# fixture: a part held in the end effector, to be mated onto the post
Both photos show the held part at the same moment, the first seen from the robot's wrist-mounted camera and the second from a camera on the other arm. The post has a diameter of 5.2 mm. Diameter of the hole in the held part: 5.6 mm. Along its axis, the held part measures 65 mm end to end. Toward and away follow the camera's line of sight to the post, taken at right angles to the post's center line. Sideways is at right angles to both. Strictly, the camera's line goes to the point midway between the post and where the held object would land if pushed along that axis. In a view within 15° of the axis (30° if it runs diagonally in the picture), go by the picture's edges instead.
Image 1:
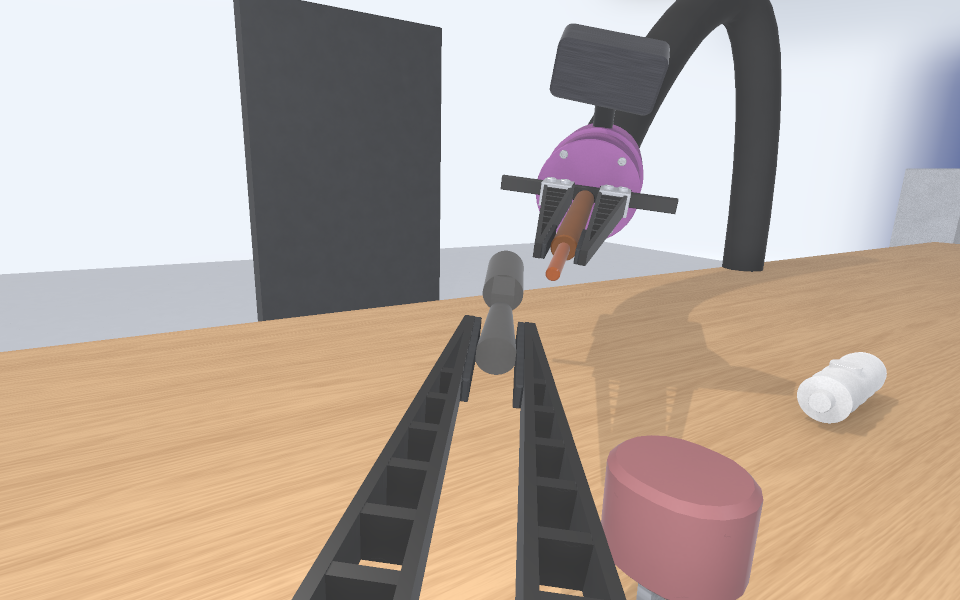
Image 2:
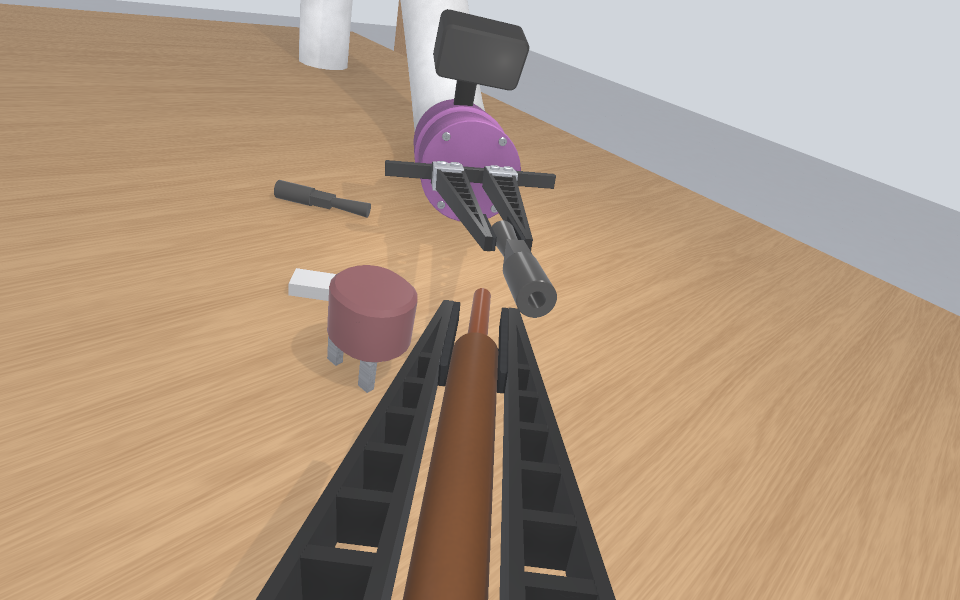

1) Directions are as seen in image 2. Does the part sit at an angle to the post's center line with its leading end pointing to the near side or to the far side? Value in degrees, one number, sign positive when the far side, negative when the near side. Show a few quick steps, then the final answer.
Leading end at (536, 299)
50 mm back along its center line: (508, 244)
If it were straight, that would be at (530, 246)
The difference has a component of 3.1 px to the near side
At about 2.43 px/mm, that's 3.1 / 2.43 = 1.3 mm
Its rear end leans asin(1.3 / 50) = 1° that way, so its leading end points to the far side
Answer: 1

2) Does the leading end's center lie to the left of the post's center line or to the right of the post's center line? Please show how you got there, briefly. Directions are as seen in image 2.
Leading end at (536, 299), post at (482, 295)
Gap along the axis ≈ 1.2 mm
Pushed straight on, it lands at (537, 301)
Its miss has a component of 54.7 px right
Scale that way ≈ 3.31 px/mm
Offset = 54.7 / 3.31 = 16.5 mm
Answer: right

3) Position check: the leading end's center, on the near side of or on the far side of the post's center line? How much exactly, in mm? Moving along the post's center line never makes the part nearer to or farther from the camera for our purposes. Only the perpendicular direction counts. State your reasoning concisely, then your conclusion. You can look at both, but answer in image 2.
Image 2: leading end at (536, 299), post at (482, 295)
Image 1: leading end at (505, 267), post at (552, 274)
Let g be the gap along the axis, d the offset away from image 2's camera, and s the offset to the right in image 2
s ≈ 16.5 mm
In image 2 it looks 0.6 mm out along the axis: 0.41 g - 0.9 d + 0.12 s = 0.6
In image 1 it looks 4.0 mm out along the axis: 0.35 g + 0.93 d + 0.1 s = 4.0
Solving: g = 1.2 mm, d = 2.1 mm
Answer: 2.1 mm to the far side

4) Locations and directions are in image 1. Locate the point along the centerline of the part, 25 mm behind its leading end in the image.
(502, 294)

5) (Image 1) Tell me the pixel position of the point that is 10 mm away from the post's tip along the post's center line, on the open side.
(548, 284)

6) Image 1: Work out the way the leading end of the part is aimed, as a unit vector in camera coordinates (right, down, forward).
[0.09, -0.39, 0.92]

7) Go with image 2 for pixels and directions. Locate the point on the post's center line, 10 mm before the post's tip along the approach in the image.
(483, 282)

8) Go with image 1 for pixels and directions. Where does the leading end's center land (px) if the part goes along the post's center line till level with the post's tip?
(506, 266)

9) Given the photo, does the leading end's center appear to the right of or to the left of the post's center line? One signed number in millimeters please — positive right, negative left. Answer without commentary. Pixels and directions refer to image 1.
-15.7
